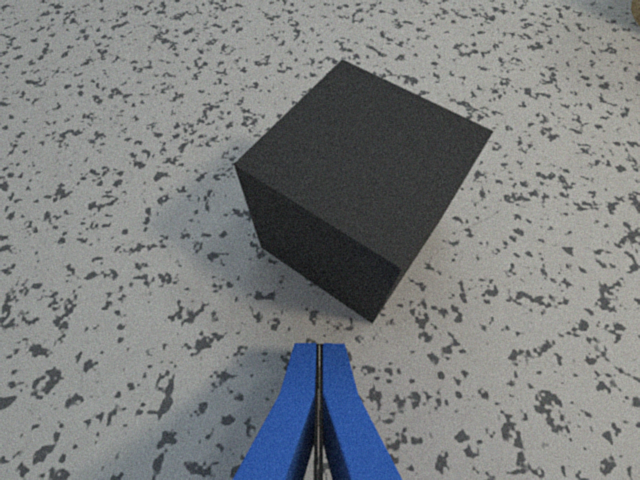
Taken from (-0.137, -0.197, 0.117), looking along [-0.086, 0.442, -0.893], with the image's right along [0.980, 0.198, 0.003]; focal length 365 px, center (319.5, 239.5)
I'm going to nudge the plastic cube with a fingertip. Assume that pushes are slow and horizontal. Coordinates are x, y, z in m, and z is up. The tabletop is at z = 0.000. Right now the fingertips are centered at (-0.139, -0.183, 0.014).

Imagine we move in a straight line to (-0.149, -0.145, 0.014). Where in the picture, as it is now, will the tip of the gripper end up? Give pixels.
(314, 237)

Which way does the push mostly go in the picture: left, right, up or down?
up

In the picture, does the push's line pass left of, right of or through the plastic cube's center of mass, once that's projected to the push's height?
Left of it

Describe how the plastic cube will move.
It slides, and turns clockwise by about 15° (seen from above).
